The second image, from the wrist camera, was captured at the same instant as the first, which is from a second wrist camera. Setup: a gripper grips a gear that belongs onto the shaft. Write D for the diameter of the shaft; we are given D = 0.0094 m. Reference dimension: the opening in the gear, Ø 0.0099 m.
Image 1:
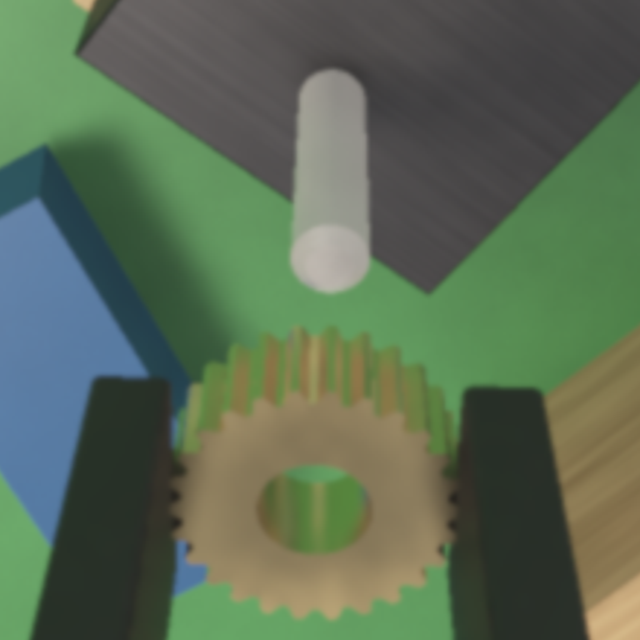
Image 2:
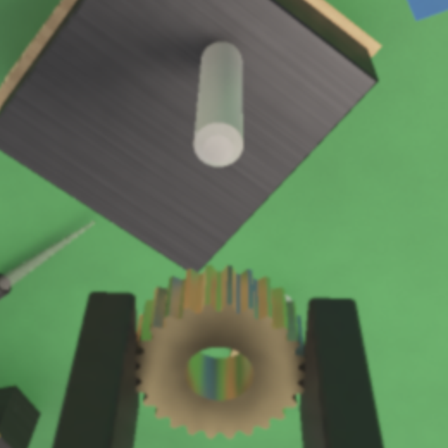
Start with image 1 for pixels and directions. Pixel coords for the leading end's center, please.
(316, 440)

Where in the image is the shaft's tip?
(330, 267)

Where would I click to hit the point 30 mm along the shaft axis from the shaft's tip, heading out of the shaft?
(328, 426)

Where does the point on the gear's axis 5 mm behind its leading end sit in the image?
(315, 476)

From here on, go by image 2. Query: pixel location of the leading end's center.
(220, 332)

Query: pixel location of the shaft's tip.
(218, 149)

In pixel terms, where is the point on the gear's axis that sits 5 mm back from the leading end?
(219, 354)

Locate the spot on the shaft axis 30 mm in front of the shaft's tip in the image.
(215, 234)

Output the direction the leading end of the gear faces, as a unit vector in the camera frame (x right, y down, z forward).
[0.04, -0.49, 0.87]

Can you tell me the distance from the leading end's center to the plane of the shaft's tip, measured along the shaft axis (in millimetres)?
43 mm

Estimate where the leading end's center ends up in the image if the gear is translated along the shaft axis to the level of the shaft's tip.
(223, 190)

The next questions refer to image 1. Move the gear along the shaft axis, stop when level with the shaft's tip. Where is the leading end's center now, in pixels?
(321, 200)

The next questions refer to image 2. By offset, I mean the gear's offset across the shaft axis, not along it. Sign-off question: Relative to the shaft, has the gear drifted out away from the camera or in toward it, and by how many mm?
Out away from the camera, 9 mm
